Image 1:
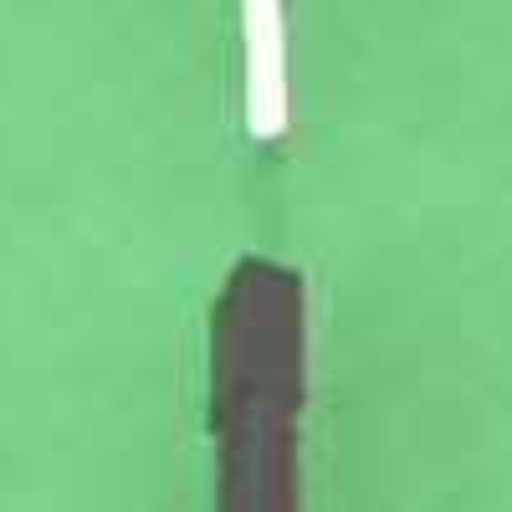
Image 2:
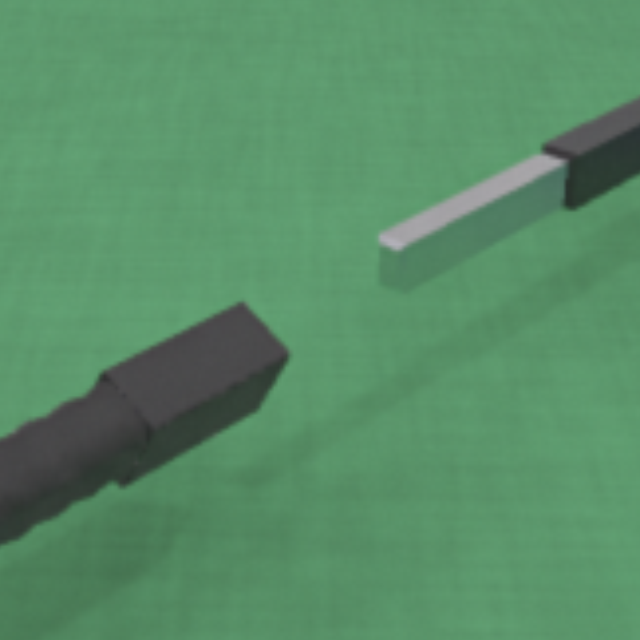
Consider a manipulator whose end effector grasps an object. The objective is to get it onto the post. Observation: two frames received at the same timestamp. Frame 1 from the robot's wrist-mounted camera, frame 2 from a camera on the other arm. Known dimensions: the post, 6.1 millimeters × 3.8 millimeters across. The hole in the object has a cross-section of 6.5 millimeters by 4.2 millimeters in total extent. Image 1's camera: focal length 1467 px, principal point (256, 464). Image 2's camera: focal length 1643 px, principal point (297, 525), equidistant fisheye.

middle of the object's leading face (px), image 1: (256, 288)
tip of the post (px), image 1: (269, 151)
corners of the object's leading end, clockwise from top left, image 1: (242, 251), (304, 270), (269, 324), (209, 306)
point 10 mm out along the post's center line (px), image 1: (271, 206)
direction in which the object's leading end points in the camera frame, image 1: [0.00, -0.80, 0.60]
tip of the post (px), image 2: (388, 266)
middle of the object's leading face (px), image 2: (251, 355)
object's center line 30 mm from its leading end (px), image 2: (30, 475)
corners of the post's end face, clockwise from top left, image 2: (380, 243), (398, 249), (396, 289), (378, 282)
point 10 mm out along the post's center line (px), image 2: (330, 297)
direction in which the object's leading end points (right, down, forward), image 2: [0.66, -0.43, 0.62]
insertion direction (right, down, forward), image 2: [0.65, -0.43, 0.63]
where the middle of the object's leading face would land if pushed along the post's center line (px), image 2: (370, 290)
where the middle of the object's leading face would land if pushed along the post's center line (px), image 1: (253, 176)

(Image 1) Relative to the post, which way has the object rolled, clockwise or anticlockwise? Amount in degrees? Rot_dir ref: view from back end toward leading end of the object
clockwise, 28.6 degrees

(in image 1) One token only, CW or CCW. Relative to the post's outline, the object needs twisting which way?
CCW

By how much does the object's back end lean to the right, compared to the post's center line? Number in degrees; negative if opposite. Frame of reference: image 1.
-1.1

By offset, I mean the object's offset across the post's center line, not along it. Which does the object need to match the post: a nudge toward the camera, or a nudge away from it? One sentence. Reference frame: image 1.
It needs a nudge toward the camera.

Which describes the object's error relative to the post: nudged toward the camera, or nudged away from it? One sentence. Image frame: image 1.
It's nudged away from the camera.
